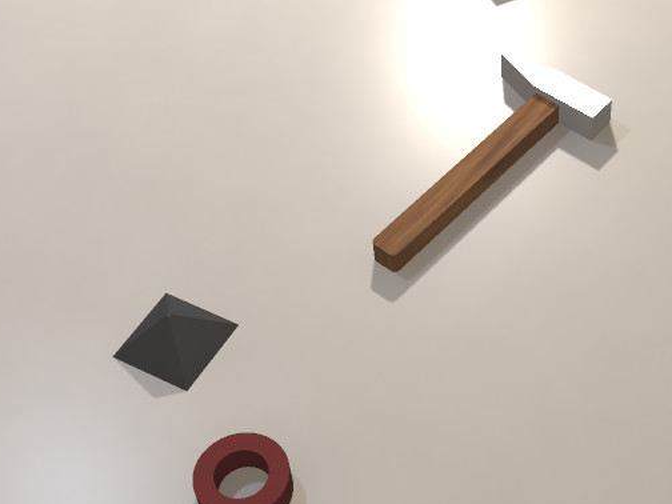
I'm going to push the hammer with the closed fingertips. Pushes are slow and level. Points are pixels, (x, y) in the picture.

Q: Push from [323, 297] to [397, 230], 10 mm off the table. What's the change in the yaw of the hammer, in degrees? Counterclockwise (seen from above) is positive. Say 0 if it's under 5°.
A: 0
